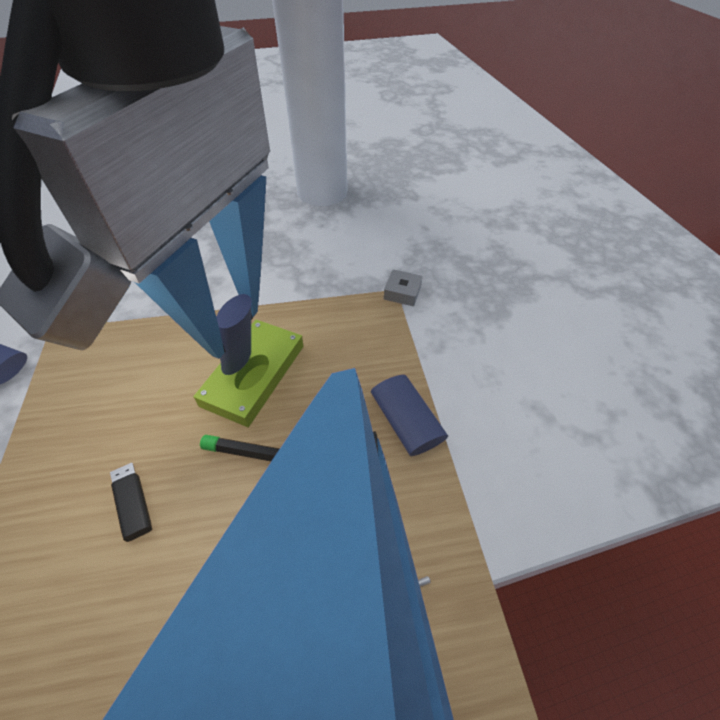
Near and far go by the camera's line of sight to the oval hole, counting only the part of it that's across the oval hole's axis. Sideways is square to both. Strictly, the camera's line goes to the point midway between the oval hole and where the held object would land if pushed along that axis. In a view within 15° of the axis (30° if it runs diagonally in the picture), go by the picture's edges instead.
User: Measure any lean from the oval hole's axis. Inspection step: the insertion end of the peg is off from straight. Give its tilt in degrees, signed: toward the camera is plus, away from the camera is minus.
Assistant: -9°
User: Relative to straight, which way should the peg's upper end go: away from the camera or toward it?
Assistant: Its upper end should go away from the camera.
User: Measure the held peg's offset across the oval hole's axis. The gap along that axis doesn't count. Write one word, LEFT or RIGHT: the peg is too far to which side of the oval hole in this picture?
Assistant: LEFT
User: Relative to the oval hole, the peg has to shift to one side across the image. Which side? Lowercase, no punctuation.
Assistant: right
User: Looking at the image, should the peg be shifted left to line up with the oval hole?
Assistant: No
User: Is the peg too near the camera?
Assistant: No
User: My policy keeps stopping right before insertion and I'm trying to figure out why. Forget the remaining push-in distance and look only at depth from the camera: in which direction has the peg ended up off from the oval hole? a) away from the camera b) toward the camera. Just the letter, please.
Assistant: a
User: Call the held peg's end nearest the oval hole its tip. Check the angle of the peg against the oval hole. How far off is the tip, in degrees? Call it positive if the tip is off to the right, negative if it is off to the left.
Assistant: -9°
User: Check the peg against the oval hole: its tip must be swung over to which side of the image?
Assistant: Right
